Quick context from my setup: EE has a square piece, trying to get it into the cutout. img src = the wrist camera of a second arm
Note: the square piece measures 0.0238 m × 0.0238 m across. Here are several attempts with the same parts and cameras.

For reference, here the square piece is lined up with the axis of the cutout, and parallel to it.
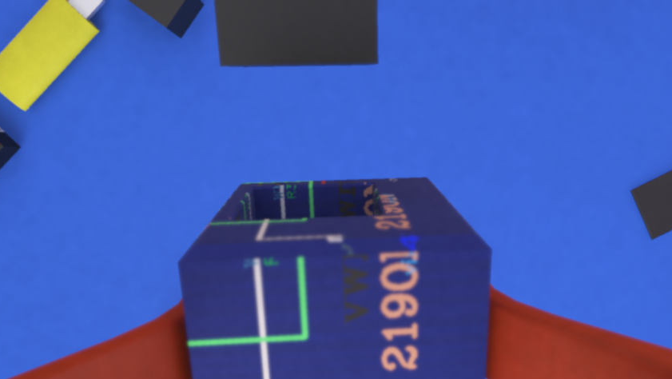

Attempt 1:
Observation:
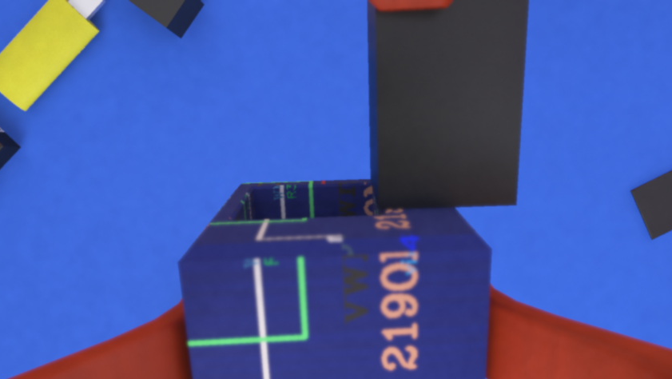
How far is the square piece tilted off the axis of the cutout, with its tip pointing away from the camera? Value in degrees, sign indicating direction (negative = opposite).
-0.1

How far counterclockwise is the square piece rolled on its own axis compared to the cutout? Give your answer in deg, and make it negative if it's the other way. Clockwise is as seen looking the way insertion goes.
-0.9

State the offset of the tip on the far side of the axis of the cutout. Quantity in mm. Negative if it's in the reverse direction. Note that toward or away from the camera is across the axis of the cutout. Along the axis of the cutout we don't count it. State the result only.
+3.2
